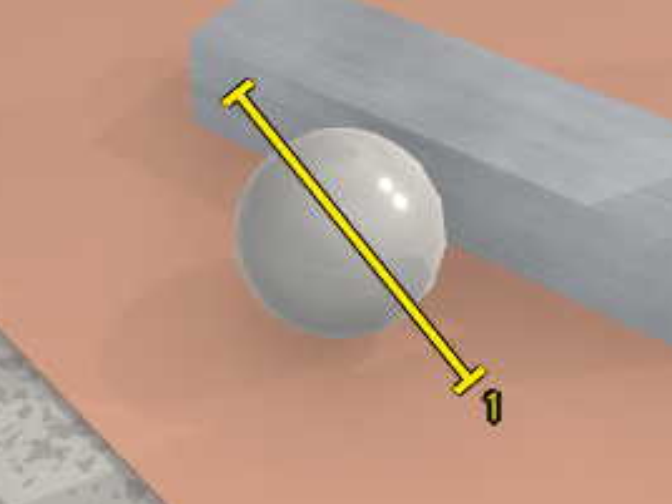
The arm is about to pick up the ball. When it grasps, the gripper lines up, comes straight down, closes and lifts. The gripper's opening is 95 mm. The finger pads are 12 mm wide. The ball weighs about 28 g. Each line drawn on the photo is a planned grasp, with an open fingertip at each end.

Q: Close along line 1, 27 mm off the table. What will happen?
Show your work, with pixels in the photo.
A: Open fingertips: (237, 93) and (469, 380)
Way in: clear.
The fingers overlap it by 18 mm from their tips.
Width at the pads: 42 mm
Once gripped, the pads press on it about 10° from head-on.
Weight: about 28 g
Center of mass: (339, 233), 1 mm horizontally from the middle of where it's gripped
The pads can hold that.
Answer: It's held firmly, and lifts cleanly.
